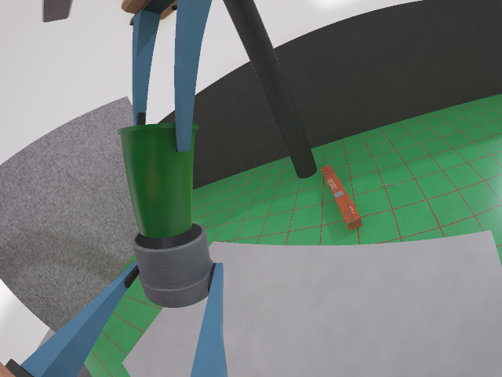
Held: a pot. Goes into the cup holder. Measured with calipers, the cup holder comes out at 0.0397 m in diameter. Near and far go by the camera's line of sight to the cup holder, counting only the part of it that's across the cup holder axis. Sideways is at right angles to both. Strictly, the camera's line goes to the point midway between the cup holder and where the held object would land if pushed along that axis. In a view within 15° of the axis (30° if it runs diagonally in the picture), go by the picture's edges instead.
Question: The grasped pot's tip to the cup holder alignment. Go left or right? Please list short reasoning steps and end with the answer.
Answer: Tip at [165, 225], cup holder at [168, 233]
Gap along the axis ≈ 4.6 mm
Pushed straight in, it lands at [166, 233]
Its miss has a component of 1.6 px left
Scale that way ≈ 1.71 px/mm
Offset = 1.6 / 1.71 = 0.9 mm
Final answer: right

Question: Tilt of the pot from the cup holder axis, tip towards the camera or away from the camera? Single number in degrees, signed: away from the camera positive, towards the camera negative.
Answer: 3

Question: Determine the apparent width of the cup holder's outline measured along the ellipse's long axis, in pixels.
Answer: 68 px

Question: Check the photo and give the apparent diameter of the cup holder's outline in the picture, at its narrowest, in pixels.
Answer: 25 px

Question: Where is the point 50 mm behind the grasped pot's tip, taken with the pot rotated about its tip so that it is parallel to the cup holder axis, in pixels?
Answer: [154, 135]

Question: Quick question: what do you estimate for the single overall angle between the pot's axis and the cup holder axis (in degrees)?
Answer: 4°
